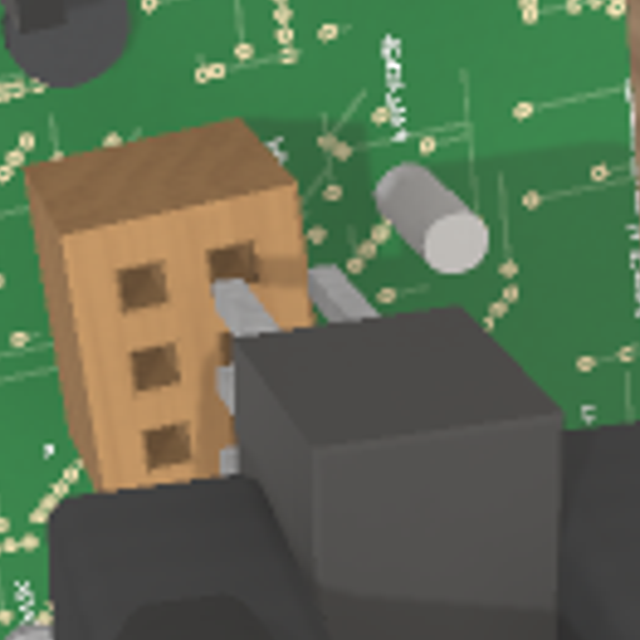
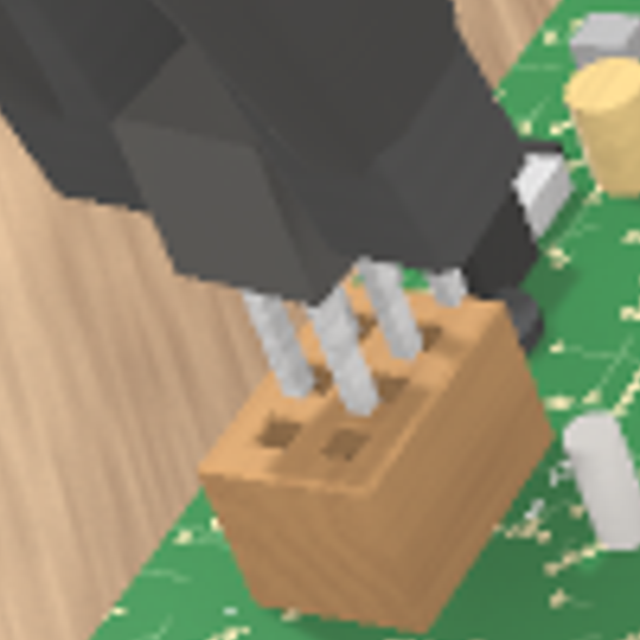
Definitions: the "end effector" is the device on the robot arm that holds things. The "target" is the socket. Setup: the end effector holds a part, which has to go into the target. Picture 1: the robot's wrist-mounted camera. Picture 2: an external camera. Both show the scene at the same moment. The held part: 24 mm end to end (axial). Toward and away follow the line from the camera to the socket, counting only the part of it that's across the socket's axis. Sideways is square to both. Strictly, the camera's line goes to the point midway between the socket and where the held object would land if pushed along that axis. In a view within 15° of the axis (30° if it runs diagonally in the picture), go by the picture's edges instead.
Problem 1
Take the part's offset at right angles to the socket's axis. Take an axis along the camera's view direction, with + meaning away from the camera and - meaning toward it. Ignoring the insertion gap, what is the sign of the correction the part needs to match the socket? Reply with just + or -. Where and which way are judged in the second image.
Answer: +

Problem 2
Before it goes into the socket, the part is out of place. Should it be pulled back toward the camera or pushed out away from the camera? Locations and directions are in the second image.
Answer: Pushed out

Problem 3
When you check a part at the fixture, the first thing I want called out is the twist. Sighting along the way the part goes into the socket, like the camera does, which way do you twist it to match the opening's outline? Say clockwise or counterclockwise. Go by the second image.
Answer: counterclockwise

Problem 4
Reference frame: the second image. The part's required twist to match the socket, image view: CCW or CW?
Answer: CCW

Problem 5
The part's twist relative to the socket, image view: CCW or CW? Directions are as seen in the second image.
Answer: CW

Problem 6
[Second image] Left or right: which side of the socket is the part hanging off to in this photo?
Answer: right

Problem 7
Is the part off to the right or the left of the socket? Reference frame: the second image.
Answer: It's off to the right.

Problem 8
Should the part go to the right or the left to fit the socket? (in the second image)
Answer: It should go to the left.
